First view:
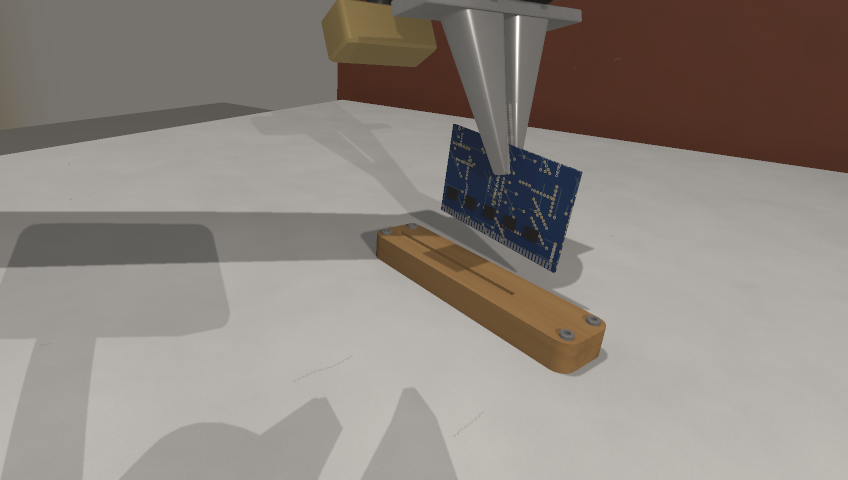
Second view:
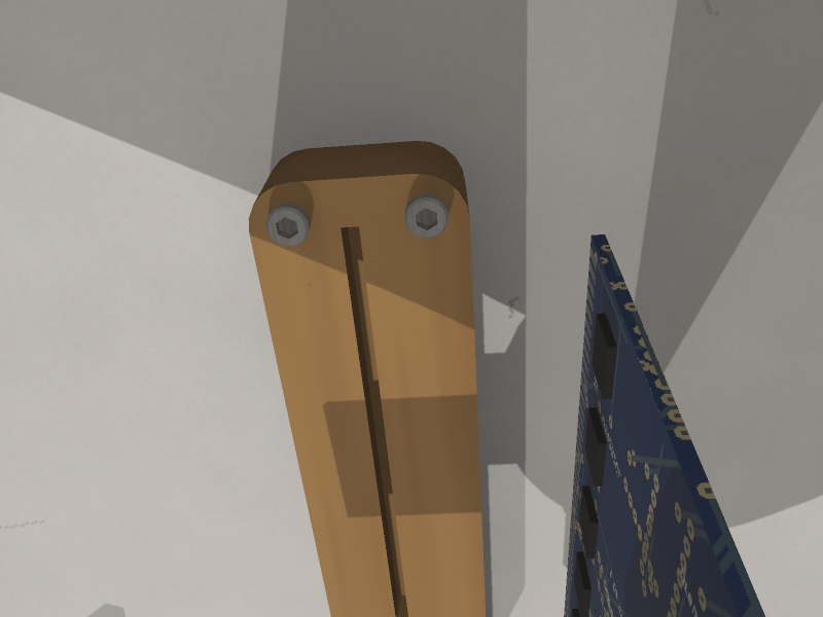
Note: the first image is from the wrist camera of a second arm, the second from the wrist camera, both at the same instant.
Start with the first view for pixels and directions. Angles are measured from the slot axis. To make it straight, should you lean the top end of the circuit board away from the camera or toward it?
away
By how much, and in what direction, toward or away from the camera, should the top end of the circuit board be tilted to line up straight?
2.9° away from the camera
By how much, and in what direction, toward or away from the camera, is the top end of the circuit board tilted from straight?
2.9° toward the camera
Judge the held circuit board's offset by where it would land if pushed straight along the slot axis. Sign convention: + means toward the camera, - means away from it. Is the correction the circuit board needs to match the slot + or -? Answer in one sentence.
The correction is +.
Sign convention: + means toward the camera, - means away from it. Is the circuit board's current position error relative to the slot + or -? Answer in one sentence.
The error is -.
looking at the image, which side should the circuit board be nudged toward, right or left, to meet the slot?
left
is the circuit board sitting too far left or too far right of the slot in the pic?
too far right
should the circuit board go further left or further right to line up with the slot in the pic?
further left
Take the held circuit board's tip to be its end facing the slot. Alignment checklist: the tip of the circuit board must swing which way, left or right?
right
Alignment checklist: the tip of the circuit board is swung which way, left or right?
left
